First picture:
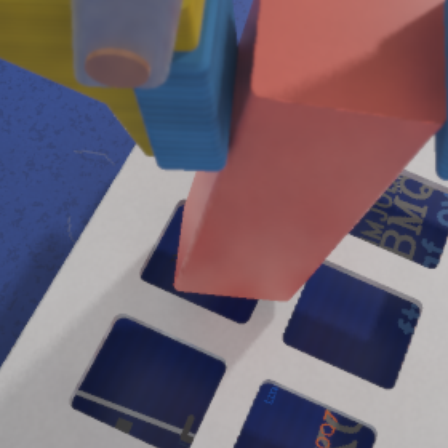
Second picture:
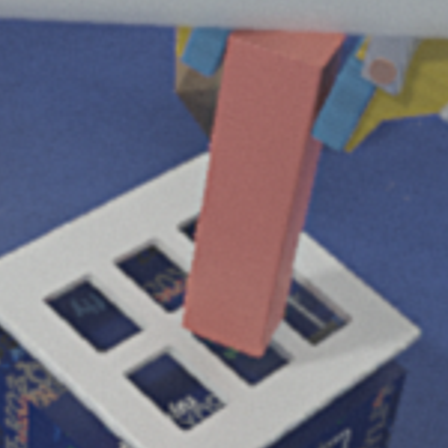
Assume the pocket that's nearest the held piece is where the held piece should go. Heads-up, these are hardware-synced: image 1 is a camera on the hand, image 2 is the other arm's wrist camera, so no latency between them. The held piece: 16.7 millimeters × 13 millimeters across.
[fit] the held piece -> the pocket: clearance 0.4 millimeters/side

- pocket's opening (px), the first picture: [212, 259]
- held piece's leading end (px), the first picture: [237, 251]
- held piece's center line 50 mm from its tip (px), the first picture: [317, 108]
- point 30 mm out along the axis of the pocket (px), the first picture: [211, 176]
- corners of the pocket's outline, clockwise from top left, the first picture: [180, 196], [285, 242], [246, 327], [135, 277]
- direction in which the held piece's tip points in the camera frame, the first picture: [-0.26, 0.47, 0.84]
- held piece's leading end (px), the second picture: [231, 323]
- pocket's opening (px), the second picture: [242, 345]
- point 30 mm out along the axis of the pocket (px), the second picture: [286, 237]
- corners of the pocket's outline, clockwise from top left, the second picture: [187, 332], [234, 303], [297, 358], [251, 389]
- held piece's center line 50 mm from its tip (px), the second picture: [274, 105]
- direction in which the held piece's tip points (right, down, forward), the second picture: [-0.14, 0.74, 0.66]
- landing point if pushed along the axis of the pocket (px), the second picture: [226, 337]
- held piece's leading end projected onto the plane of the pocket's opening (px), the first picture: [237, 260]
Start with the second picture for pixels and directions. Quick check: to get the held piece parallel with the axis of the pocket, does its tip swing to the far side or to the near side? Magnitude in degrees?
far side, 4°
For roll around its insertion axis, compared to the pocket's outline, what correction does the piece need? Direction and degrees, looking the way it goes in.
Clockwise 20°
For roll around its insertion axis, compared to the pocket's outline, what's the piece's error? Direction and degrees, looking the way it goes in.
Counterclockwise 20°
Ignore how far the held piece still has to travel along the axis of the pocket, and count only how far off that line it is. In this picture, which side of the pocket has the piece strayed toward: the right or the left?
It has strayed toward the left.
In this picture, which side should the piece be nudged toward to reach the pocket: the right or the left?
It should be nudged toward the right.
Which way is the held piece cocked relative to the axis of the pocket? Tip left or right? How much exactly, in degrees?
right, 8°
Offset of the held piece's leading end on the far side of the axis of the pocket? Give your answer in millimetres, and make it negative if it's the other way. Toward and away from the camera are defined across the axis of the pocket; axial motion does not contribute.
0.4
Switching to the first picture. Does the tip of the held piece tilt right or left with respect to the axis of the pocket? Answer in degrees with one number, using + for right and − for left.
-8
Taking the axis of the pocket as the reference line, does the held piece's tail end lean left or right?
right
